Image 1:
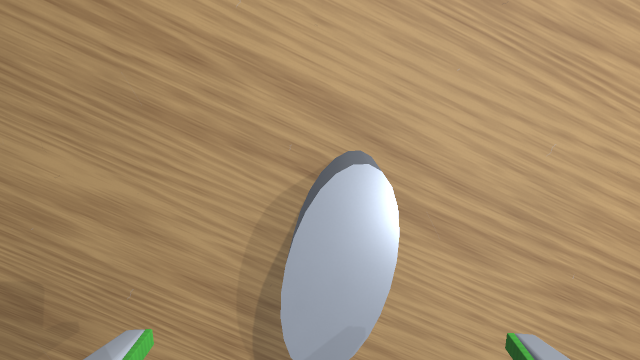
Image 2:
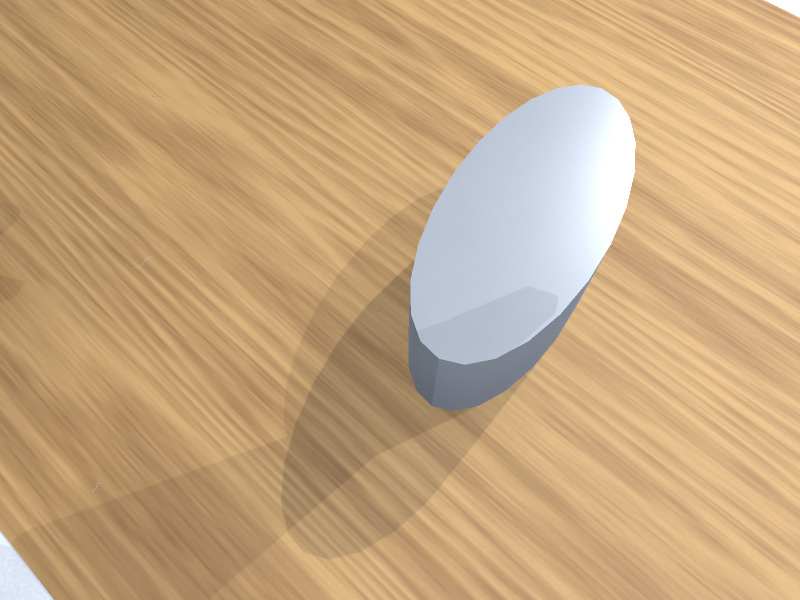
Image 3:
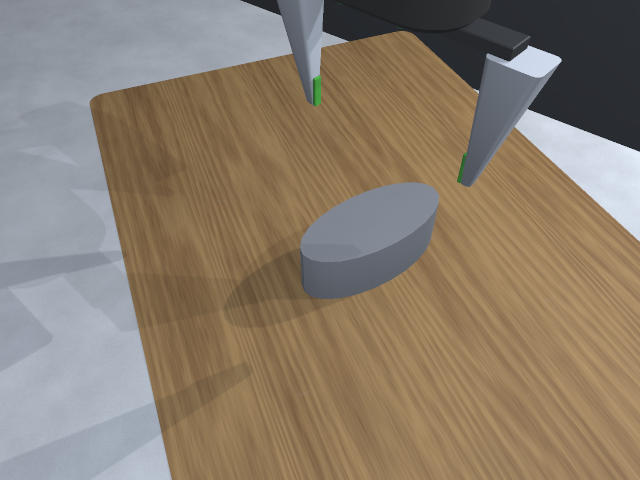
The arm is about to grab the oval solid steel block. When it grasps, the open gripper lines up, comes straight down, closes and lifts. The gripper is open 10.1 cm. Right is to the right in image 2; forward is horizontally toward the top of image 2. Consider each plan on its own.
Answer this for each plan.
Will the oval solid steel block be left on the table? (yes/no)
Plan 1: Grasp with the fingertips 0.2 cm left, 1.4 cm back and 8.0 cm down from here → no
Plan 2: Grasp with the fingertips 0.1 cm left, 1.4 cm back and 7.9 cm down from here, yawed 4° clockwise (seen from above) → no
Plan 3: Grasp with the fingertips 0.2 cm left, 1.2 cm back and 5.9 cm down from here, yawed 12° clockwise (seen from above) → no
